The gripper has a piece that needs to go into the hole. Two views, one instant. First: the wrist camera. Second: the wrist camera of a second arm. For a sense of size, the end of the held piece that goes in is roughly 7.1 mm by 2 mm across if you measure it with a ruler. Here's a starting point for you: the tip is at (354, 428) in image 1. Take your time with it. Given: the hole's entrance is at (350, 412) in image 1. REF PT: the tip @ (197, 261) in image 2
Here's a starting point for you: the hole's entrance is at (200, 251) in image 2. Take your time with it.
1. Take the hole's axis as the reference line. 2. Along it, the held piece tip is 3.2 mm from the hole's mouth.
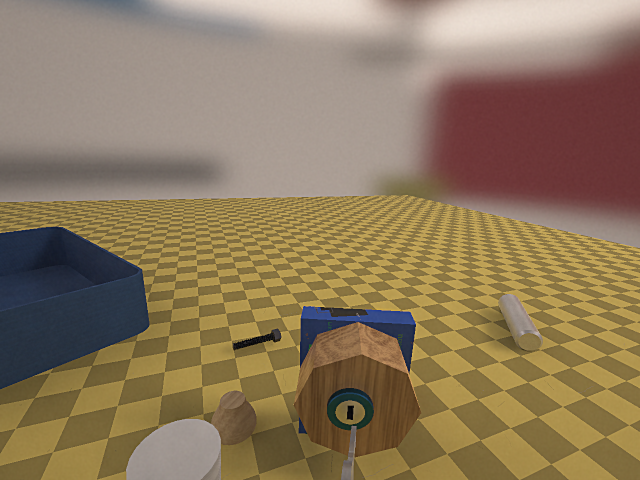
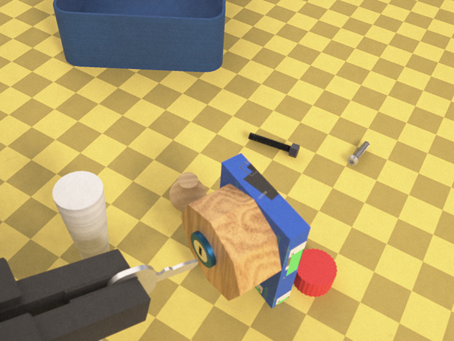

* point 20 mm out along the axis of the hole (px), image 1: (352, 453)
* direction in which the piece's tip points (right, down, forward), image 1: [0.16, -0.19, 0.97]
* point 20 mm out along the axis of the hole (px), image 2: (167, 269)
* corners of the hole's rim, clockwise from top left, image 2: (199, 245), (201, 248), (201, 256), (198, 253)
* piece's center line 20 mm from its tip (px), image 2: (162, 274)
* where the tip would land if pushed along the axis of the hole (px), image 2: (202, 258)
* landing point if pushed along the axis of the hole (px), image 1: (353, 422)
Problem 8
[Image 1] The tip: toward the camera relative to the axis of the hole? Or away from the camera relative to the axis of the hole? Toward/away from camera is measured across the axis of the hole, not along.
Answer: away
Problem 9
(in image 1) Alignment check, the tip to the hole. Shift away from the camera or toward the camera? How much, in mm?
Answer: 5 mm toward
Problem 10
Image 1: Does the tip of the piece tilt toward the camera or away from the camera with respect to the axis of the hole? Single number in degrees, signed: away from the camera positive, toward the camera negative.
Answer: 6
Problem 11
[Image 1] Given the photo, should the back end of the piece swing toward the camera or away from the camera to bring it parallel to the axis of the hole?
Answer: away
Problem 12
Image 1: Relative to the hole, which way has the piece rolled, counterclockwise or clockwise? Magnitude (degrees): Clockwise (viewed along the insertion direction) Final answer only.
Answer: 4° counterclockwise
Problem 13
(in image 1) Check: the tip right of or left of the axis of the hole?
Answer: right
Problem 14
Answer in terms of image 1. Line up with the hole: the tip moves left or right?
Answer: left
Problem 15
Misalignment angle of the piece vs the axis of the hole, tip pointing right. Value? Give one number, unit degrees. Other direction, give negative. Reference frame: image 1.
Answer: 7
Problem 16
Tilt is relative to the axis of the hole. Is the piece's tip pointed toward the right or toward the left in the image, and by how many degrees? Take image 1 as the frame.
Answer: Toward the right, 7°
